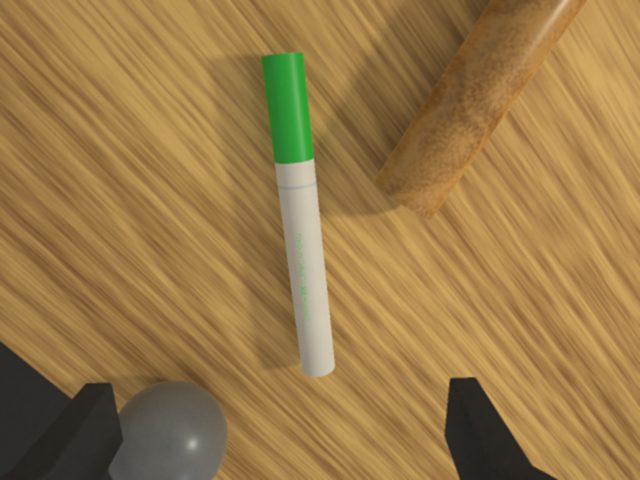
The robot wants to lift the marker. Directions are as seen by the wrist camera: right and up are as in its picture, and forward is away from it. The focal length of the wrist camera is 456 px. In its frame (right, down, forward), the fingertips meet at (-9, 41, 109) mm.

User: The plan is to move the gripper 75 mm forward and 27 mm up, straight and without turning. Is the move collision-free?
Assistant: Yes

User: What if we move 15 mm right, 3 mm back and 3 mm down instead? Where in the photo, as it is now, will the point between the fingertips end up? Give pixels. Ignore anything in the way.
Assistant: (347, 427)

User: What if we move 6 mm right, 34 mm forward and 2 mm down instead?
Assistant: (311, 376)
